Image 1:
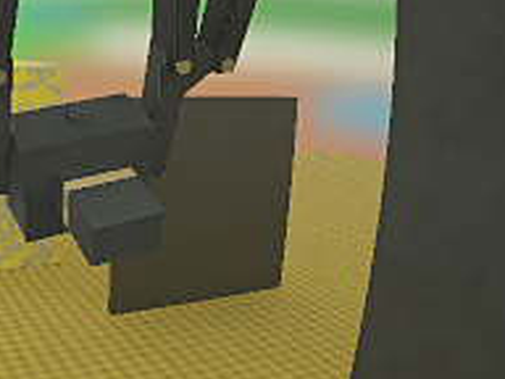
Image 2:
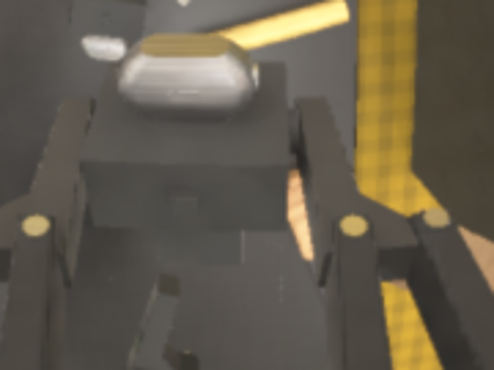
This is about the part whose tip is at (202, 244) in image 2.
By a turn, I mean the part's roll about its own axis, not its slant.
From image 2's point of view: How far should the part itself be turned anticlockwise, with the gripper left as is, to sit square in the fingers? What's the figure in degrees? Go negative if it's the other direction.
5
